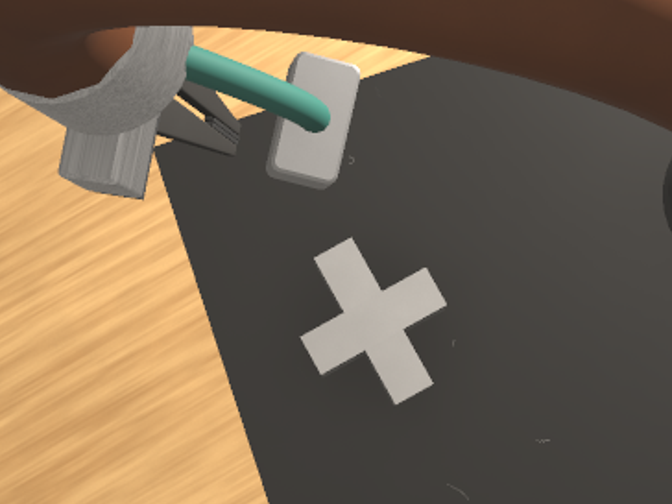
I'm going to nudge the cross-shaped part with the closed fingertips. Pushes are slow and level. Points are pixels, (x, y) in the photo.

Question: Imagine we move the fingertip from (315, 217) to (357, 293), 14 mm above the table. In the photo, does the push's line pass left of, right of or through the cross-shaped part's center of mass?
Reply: Through it

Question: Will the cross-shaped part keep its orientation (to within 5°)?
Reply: Yes
